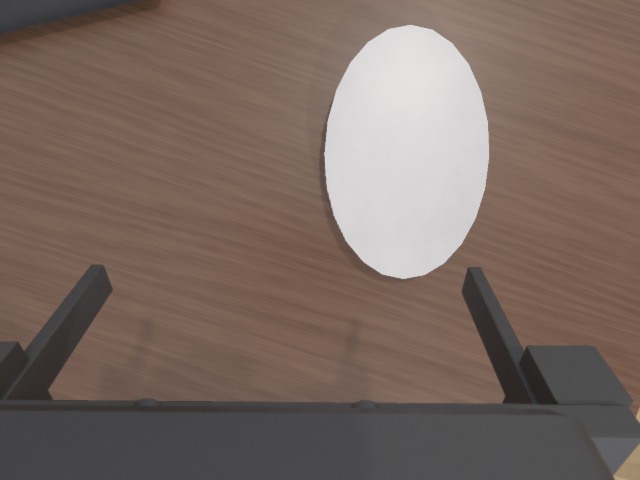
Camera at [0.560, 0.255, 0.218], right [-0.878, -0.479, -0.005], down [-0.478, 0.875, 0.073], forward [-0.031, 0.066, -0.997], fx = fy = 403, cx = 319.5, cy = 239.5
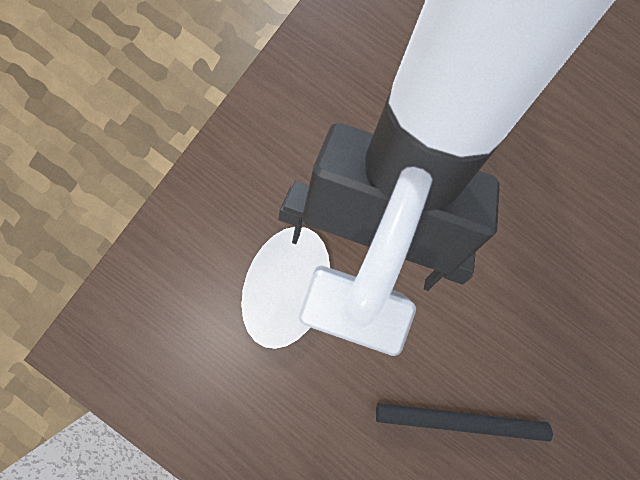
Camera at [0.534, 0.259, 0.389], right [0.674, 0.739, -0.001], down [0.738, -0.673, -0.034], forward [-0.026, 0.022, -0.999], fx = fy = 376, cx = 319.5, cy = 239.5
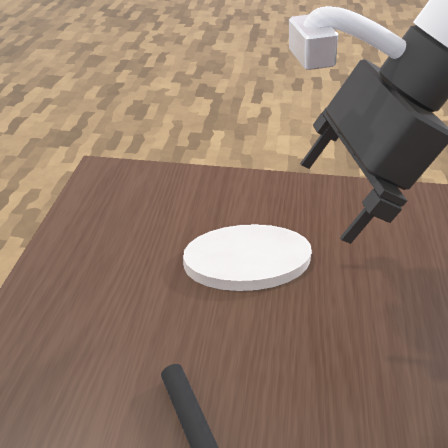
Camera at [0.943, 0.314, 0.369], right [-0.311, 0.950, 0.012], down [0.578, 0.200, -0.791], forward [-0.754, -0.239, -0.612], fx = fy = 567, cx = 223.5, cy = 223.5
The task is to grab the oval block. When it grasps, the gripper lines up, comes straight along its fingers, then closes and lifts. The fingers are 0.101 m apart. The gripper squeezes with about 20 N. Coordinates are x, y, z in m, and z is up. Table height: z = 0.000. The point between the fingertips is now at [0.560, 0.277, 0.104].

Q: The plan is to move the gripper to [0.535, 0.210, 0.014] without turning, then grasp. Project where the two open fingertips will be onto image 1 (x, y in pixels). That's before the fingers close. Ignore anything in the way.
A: [307, 154] and [510, 155]

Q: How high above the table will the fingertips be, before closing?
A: 0.014 m

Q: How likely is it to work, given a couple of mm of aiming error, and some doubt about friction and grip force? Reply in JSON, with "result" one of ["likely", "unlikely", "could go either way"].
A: {"result": "could go either way"}

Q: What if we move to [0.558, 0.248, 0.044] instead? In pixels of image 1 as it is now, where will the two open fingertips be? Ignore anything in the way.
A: [215, 197] and [452, 198]

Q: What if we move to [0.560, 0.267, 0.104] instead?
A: [122, 247] and [480, 249]
